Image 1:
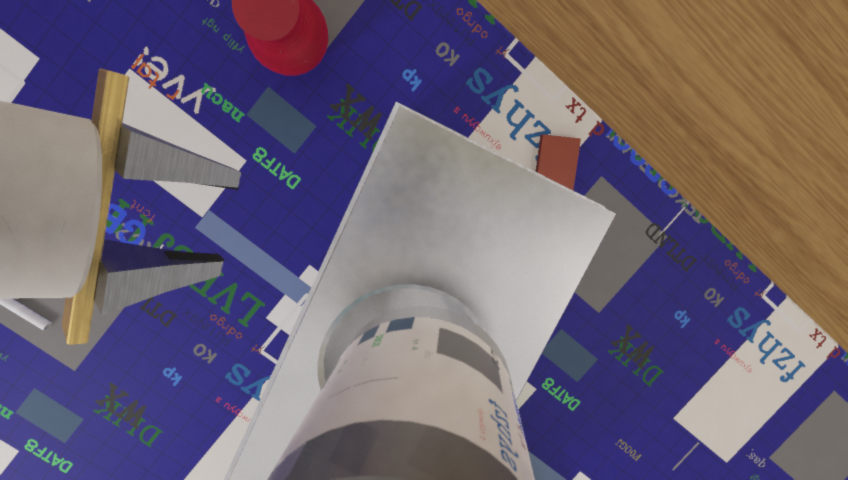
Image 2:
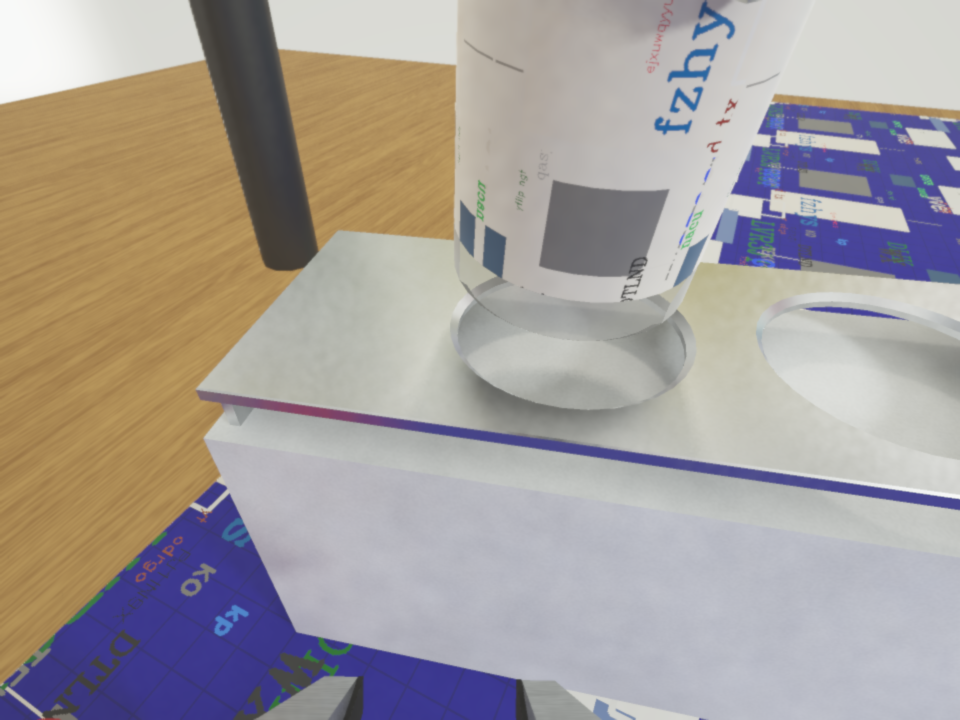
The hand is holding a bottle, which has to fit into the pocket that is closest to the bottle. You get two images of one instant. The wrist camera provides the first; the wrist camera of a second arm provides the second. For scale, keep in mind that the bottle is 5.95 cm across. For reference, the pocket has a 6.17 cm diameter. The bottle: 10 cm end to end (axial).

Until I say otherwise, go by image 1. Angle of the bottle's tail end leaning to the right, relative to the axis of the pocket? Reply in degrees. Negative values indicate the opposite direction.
-8.6

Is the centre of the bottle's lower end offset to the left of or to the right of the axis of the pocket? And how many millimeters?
right, 5 mm

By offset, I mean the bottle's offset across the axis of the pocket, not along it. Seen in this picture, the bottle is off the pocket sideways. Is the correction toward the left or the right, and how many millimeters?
Toward the left, 5 mm
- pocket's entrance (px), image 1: x=406, y=369
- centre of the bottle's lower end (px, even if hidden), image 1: x=423, y=387
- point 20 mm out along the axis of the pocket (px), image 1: x=408, y=395
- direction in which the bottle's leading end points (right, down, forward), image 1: [0.08, -0.17, 0.98]
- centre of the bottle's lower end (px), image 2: x=567, y=265
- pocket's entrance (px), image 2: x=569, y=325
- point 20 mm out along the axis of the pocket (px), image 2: x=579, y=259
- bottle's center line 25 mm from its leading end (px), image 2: x=586, y=175
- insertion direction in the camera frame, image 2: [0.00, 0.77, 0.64]
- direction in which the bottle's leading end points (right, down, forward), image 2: [-0.03, 0.67, 0.74]
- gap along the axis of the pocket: 15 mm
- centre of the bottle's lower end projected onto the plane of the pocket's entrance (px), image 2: x=560, y=315
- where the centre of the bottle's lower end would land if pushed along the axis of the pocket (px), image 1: x=420, y=367

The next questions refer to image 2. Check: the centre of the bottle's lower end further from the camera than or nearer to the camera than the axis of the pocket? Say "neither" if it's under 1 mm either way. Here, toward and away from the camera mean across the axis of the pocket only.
further

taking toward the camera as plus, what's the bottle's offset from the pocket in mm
-5 mm
